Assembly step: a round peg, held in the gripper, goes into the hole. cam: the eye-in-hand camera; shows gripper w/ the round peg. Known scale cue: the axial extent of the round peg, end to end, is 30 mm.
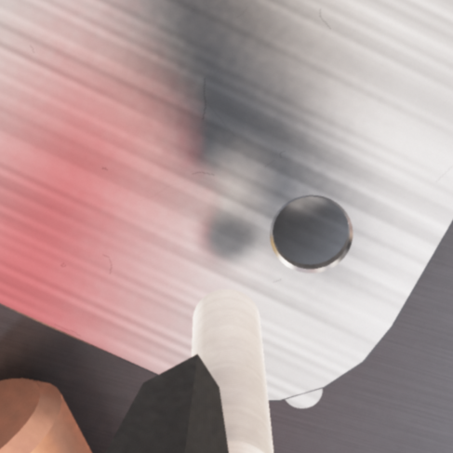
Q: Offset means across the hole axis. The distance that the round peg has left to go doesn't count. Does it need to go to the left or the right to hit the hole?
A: right
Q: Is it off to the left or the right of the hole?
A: left
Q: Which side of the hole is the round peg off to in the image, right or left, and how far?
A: Left, 10 mm
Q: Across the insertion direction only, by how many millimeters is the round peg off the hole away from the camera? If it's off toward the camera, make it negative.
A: +4 mm
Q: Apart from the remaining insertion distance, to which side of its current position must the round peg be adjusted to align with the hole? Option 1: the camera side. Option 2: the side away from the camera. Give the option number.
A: 1
